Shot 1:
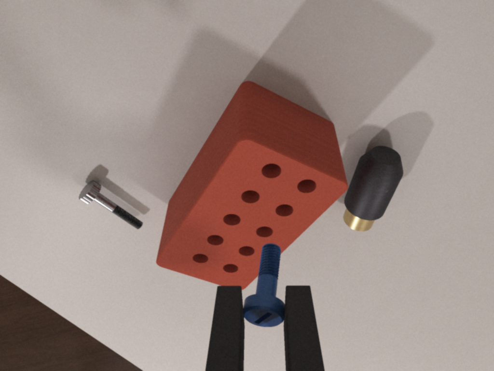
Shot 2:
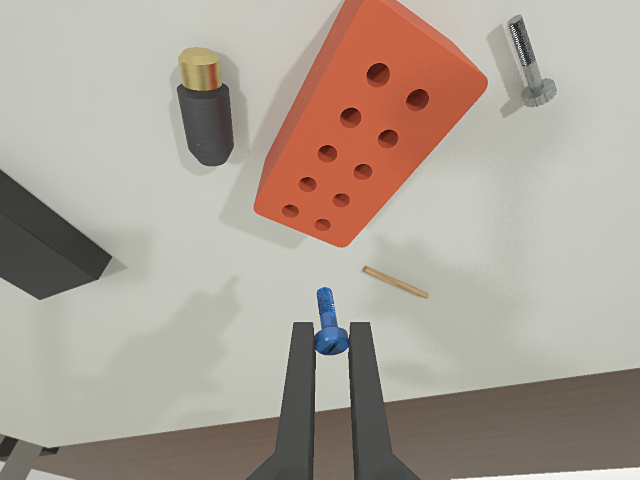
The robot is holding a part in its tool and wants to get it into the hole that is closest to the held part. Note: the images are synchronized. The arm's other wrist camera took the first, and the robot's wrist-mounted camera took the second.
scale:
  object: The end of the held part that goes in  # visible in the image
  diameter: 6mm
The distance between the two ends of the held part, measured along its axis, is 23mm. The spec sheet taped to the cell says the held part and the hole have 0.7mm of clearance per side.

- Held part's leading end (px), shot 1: [271, 248]
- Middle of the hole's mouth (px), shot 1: [271, 171]
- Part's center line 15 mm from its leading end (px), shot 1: [266, 291]
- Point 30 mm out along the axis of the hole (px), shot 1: [273, 233]
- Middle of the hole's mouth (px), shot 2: [322, 225]
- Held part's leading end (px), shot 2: [324, 291]
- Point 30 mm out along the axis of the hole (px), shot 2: [321, 276]
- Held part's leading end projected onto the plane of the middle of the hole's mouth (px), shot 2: [324, 226]
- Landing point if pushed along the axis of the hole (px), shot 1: [269, 169]

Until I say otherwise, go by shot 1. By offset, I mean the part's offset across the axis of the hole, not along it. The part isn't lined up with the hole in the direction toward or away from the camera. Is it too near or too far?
Too near

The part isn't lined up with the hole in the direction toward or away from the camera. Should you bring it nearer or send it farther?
Farther

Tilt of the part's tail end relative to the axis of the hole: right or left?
Left

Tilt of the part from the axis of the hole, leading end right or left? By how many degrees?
7° right

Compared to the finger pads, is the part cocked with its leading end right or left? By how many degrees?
7° right
